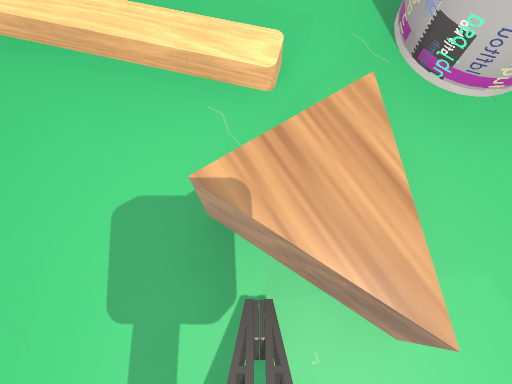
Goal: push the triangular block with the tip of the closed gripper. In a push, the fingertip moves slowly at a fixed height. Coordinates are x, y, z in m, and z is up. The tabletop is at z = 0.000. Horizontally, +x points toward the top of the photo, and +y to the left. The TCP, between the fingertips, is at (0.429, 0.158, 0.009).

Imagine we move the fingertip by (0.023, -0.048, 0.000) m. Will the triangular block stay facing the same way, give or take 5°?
No

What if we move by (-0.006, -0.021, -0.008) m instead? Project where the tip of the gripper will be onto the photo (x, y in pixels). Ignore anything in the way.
(314, 327)

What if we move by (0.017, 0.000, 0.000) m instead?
(258, 263)
